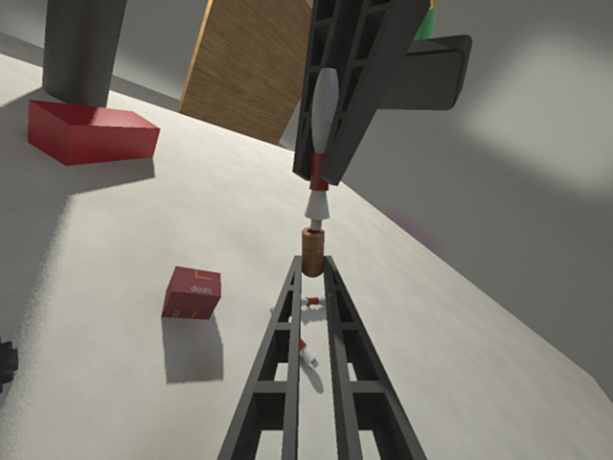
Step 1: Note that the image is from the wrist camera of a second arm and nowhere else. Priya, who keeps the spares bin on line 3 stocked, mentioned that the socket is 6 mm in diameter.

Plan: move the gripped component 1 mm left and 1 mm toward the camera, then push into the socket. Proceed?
Not yet. Swing the gripped component's back end 3.2° left and 4.9° toward the camera, pivoting on its tip. Then make that move, and push it straight in.
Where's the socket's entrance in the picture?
[313, 230]
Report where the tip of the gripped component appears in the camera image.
[315, 228]
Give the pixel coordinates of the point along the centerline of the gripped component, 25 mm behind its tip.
[320, 174]
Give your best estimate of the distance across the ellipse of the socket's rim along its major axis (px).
13
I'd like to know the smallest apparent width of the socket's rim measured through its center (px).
5
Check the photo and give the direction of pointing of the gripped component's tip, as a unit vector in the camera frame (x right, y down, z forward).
[-0.06, 0.94, 0.34]
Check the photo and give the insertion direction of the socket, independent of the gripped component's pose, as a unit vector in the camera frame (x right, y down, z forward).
[0.00, 0.91, 0.42]
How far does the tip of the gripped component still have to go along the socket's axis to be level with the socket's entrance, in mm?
1 mm
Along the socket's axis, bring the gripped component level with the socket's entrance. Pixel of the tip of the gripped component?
[315, 230]
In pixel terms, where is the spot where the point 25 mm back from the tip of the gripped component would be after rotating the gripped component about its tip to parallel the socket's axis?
[317, 175]
